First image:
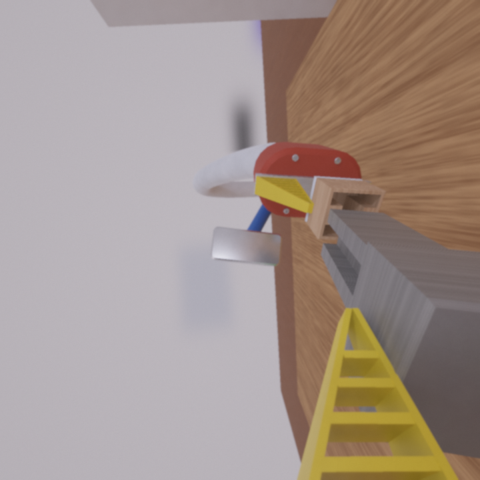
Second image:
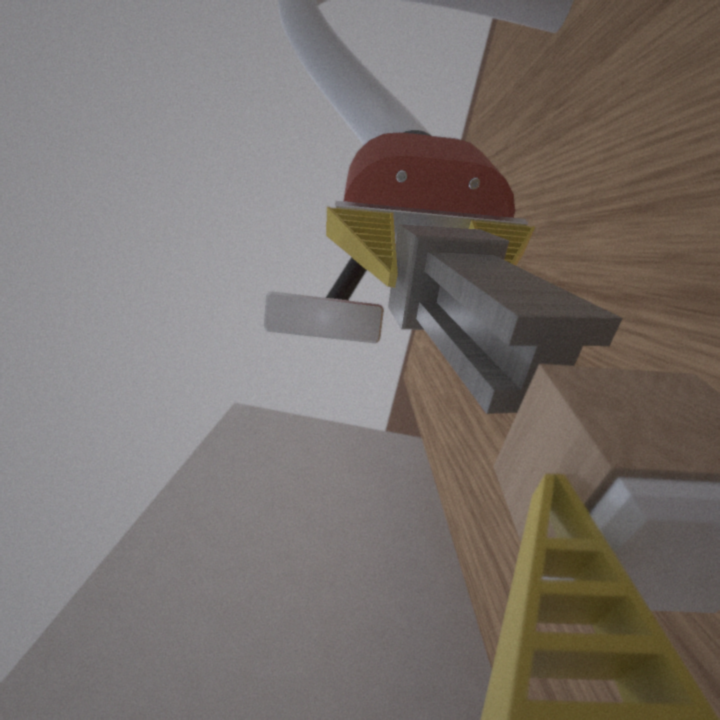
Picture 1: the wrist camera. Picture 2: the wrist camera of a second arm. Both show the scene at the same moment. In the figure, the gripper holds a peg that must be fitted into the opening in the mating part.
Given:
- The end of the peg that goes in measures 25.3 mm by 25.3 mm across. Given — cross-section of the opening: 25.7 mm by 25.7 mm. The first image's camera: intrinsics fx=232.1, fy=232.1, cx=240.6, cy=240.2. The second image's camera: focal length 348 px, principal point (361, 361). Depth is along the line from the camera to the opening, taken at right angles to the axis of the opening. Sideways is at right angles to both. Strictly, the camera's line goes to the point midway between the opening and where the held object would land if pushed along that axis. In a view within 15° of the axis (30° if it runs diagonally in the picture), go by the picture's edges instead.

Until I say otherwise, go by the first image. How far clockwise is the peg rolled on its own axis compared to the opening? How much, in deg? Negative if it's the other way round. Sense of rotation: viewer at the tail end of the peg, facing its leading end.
-1

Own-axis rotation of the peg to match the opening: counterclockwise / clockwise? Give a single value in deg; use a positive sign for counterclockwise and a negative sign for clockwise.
-1

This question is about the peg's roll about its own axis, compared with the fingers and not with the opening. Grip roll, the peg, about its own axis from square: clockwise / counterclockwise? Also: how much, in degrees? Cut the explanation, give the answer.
0 degrees

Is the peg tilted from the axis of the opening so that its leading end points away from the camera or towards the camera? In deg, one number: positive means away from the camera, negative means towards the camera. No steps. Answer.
11
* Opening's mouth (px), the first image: (350, 216)
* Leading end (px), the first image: (350, 234)
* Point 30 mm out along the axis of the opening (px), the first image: (381, 242)
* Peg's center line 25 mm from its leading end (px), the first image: (369, 255)
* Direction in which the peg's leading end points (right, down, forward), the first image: [0.12, -0.36, 0.93]
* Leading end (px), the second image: (551, 368)
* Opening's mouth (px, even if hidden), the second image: (582, 423)
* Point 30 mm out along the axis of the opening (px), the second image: (528, 346)
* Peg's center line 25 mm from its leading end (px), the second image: (498, 324)
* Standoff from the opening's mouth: 11.7 mm
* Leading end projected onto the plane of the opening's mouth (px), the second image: (576, 402)
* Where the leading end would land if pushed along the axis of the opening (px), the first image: (341, 225)

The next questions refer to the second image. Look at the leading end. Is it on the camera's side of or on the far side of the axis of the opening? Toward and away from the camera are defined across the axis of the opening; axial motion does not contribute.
Camera's side
